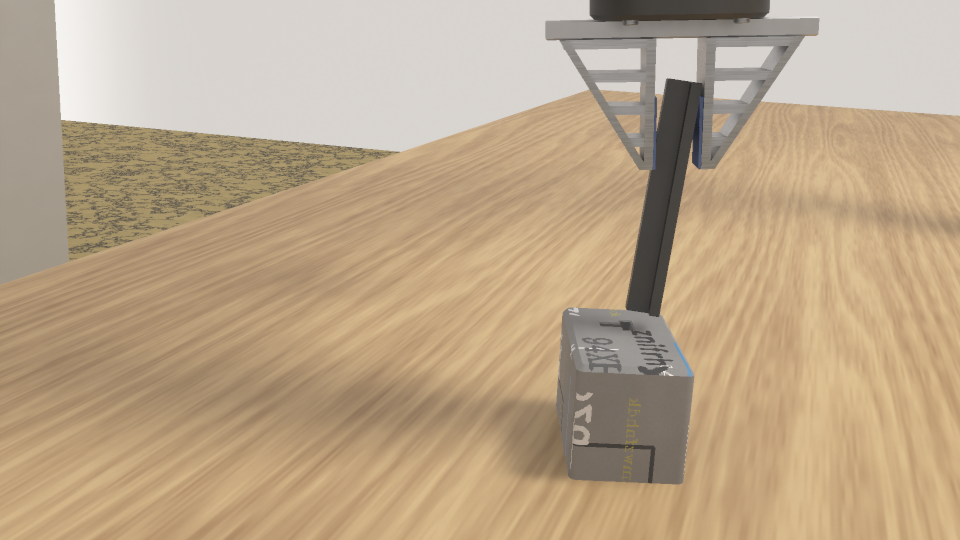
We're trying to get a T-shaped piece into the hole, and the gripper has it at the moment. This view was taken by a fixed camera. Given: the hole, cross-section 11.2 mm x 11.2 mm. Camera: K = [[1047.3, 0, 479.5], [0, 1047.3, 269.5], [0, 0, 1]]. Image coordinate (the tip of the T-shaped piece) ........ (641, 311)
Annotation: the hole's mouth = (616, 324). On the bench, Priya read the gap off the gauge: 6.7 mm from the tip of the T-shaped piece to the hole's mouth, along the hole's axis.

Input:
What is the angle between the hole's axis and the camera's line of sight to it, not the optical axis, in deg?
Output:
73

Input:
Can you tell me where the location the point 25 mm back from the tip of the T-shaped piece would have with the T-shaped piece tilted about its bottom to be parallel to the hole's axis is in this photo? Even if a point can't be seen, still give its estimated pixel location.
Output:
(647, 240)

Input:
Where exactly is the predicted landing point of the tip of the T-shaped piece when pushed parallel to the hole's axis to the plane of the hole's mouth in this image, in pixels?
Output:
(639, 329)

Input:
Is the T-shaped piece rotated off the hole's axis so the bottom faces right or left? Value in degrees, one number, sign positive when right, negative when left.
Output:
-5

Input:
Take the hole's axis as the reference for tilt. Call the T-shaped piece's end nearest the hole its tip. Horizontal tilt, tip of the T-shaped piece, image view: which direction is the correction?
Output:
Right

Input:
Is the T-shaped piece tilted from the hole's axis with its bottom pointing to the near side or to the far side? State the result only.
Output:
Near side

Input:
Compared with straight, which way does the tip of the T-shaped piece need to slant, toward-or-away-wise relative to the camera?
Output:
Away from the camera

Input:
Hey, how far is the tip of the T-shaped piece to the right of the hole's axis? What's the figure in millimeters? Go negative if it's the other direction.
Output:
8.1

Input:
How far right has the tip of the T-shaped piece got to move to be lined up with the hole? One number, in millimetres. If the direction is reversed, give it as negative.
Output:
-8.1
